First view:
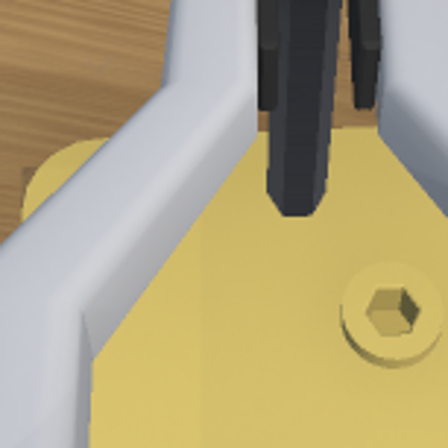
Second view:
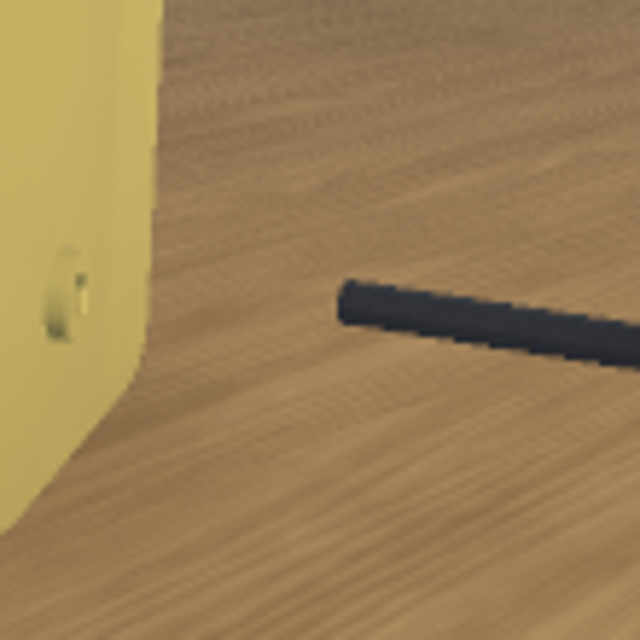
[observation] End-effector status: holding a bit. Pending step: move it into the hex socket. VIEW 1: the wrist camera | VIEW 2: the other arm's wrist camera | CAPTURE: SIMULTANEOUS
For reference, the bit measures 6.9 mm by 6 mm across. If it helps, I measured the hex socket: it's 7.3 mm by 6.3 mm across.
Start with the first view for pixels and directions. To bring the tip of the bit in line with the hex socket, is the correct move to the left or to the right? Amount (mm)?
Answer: 13.6 mm right

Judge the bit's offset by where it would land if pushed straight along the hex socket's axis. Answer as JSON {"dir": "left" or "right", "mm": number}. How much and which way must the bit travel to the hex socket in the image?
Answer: {"dir": "right", "mm": 13.6}

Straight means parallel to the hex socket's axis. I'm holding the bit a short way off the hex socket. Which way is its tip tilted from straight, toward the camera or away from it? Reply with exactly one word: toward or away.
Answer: toward

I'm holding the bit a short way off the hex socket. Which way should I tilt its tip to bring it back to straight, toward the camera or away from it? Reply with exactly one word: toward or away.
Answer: away

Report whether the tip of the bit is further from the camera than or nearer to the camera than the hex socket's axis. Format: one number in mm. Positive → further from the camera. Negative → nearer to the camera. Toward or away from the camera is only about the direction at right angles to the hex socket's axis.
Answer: -2.6

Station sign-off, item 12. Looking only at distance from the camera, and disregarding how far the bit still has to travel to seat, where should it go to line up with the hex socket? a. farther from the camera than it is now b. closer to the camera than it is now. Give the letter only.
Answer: a
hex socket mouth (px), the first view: [392, 309]
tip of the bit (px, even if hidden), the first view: [296, 194]
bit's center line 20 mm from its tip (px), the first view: [301, 105]
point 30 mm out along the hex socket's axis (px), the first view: [410, 213]
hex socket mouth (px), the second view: [80, 296]
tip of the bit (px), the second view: [340, 300]
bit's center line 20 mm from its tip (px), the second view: [476, 322]
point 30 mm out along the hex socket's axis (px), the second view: [280, 323]
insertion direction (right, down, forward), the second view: [-0.95, -0.13, 0.29]
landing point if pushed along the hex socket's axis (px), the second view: [107, 270]
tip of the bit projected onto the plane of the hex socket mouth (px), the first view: [290, 313]
